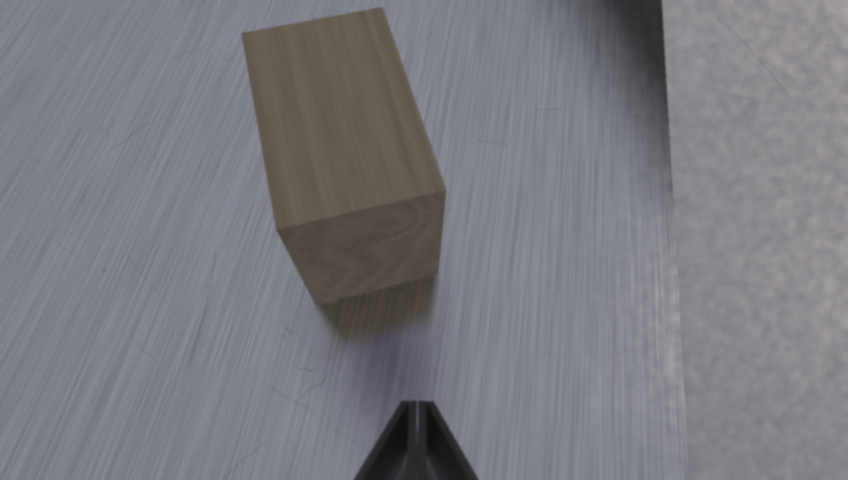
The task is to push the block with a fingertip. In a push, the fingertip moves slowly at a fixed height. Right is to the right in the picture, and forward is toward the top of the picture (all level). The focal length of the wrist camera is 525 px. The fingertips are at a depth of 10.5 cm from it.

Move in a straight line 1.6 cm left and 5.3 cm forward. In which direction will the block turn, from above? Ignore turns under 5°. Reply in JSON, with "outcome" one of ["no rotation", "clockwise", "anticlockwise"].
{"outcome": "no rotation"}

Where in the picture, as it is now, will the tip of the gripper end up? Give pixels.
(354, 197)

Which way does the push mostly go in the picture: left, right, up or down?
up

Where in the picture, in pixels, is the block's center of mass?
(347, 163)

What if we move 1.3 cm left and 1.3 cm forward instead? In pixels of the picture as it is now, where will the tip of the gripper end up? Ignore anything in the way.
(356, 358)
